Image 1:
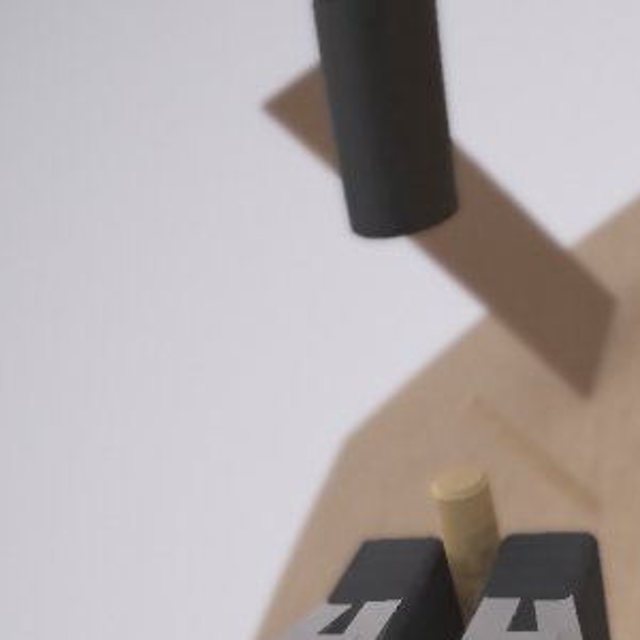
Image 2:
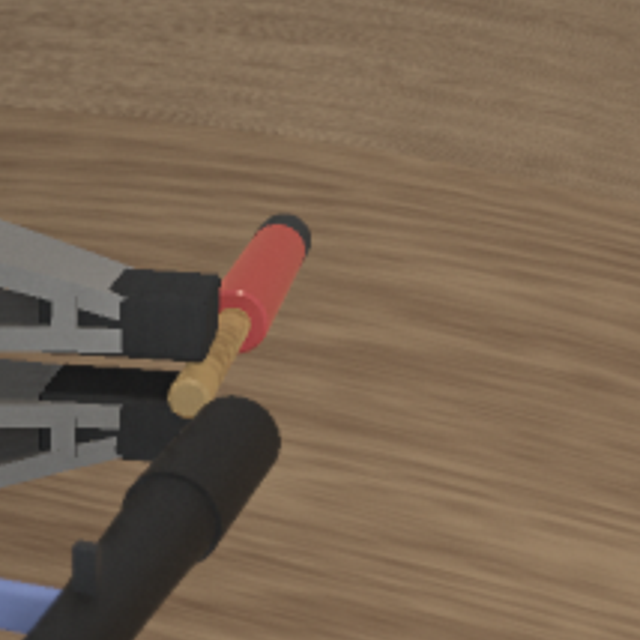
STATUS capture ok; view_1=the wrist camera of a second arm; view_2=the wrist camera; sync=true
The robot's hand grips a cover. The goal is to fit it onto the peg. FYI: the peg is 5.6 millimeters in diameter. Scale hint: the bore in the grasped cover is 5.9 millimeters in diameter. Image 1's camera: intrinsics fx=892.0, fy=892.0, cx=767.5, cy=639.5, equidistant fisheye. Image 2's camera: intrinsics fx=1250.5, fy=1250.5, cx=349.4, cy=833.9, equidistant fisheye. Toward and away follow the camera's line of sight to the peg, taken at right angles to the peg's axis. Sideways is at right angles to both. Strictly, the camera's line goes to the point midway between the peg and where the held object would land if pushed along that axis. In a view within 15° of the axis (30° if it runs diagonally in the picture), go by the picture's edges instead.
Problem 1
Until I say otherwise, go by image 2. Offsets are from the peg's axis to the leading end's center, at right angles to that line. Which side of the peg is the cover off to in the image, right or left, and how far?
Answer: Right, 7.3 mm
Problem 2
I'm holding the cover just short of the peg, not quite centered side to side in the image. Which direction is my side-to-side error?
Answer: Rightward.
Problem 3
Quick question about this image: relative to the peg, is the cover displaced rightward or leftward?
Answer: It's displaced rightward.
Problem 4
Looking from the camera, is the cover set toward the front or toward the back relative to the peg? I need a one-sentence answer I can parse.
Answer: It is set toward the front.
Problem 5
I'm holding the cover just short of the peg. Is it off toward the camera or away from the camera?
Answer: It's off toward the camera.
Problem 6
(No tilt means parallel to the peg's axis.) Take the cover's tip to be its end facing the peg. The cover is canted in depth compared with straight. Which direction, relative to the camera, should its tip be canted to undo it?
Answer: Away from the camera
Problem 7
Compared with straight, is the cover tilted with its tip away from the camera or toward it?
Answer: It's tilted with its tip toward the camera.
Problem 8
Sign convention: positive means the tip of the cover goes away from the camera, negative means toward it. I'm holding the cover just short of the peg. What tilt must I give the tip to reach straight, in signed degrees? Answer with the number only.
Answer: 5
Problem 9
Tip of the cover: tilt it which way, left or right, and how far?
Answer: 7° to the left
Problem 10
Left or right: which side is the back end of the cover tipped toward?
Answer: Left
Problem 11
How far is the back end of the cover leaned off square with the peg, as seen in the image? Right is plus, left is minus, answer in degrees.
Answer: -7°
